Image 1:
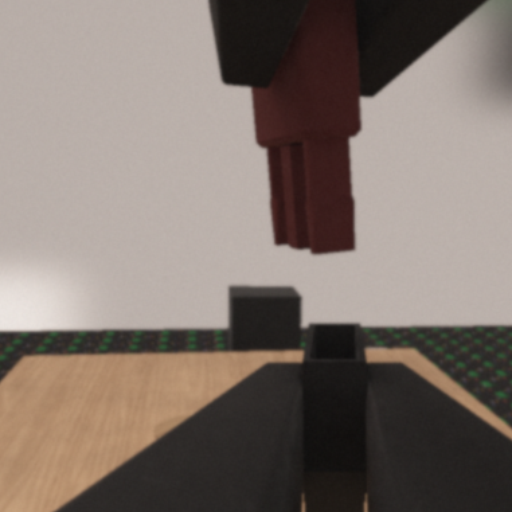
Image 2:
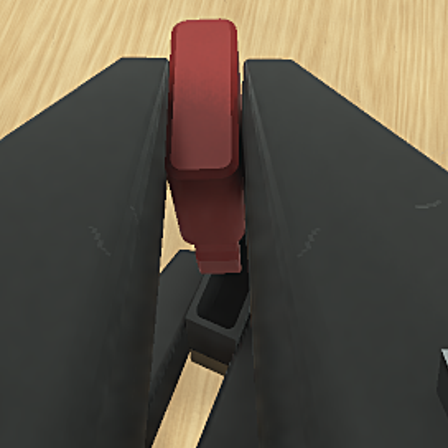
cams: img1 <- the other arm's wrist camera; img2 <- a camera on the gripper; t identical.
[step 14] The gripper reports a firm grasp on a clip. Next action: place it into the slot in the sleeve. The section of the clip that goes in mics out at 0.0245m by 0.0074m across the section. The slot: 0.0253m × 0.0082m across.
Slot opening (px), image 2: (237, 263)
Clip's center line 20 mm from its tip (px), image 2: (212, 161)
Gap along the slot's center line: 17.1 mm
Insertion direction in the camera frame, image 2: [0.01, 0.63, 0.78]
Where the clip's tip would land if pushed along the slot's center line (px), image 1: (312, 338)
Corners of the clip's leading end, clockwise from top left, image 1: (273, 244), (309, 241), (356, 250), (315, 255)
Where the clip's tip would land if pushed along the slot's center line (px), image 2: (221, 252)
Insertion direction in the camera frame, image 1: [0.00, 0.97, 0.25]
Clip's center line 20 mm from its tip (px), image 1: (303, 131)
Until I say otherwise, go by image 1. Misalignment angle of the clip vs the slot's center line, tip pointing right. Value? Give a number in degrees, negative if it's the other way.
+3
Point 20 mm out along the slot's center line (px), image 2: (238, 221)
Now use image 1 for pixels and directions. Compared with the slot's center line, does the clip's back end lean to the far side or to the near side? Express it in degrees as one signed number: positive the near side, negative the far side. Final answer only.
0
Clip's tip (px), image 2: (220, 215)
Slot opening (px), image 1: (334, 340)
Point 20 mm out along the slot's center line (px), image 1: (334, 231)
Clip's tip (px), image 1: (311, 247)
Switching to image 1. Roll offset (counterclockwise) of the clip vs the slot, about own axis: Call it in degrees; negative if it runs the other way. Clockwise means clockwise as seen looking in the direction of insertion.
+23
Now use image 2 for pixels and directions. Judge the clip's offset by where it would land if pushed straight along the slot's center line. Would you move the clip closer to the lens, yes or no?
Yes
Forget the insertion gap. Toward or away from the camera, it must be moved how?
Toward the camera
